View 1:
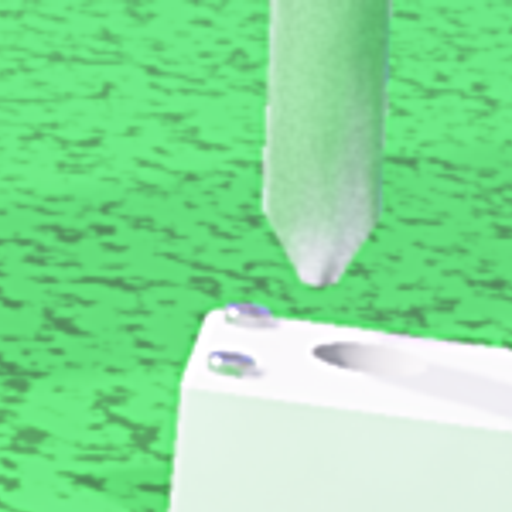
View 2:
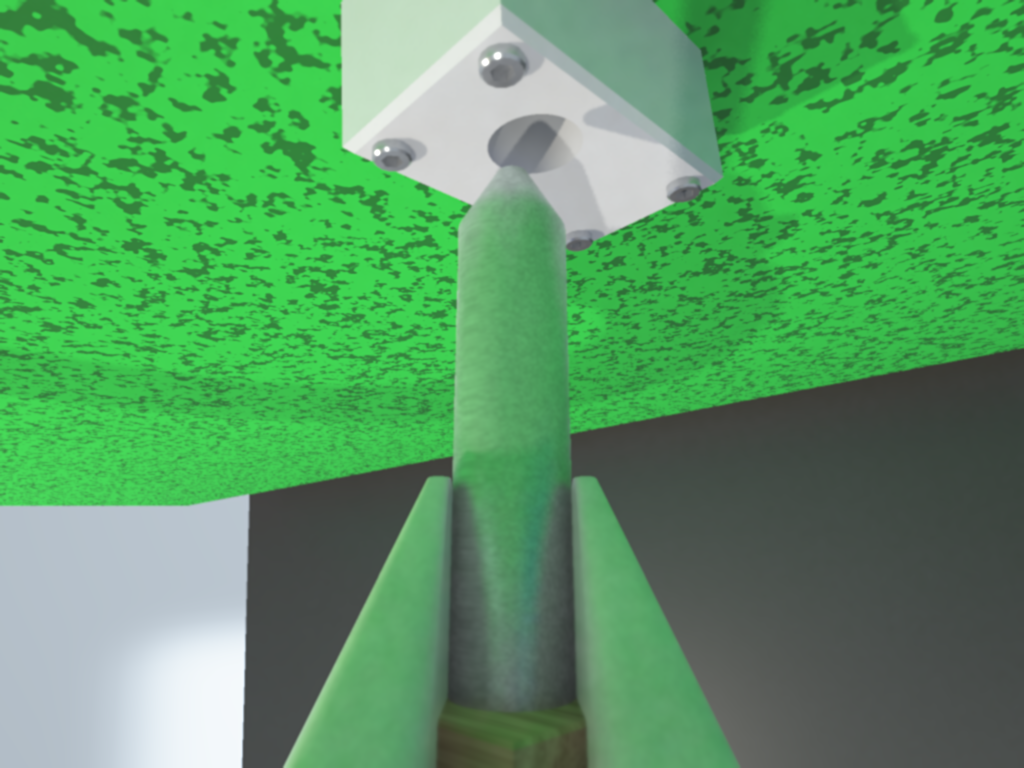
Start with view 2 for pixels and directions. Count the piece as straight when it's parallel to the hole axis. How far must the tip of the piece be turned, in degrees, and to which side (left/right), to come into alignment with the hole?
4 degrees, left

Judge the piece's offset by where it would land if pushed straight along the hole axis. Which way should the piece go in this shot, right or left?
It should go right.

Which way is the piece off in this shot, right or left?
It's off to the left.

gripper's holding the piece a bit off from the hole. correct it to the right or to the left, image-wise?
to the right

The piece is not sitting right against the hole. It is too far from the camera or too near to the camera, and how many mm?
Too near to the camera, by 6.8 mm.

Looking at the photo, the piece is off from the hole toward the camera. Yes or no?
Yes

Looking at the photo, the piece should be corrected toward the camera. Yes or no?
No
